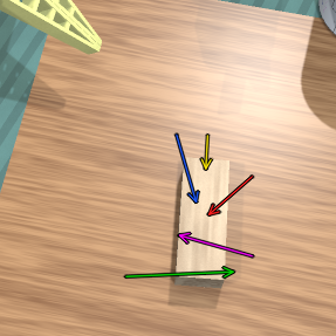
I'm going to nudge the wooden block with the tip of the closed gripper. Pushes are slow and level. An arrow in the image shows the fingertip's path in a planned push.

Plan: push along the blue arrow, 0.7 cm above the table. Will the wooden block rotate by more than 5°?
No.

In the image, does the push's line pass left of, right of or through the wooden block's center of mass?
Through it

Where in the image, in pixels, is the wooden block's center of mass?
(202, 221)

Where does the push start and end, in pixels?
From (176, 134) to (196, 201)
